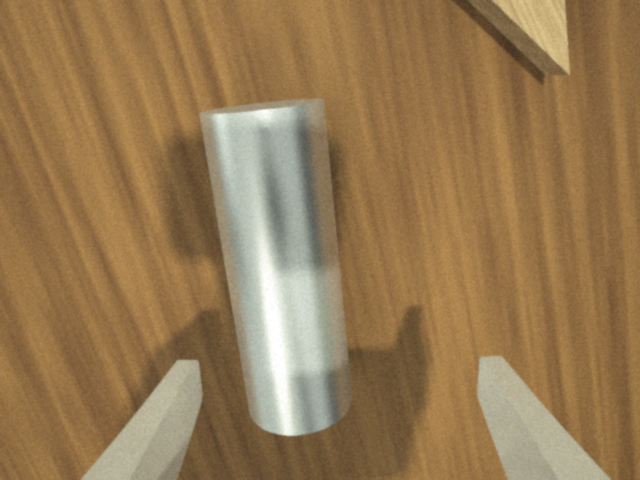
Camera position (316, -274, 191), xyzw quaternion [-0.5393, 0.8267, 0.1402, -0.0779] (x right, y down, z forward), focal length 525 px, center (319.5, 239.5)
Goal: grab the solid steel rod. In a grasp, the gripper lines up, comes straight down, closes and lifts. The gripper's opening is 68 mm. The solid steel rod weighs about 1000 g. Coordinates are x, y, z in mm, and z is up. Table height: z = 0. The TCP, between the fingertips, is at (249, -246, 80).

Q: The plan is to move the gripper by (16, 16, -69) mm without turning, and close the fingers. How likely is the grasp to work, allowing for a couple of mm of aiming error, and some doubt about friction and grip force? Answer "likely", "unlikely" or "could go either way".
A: likely
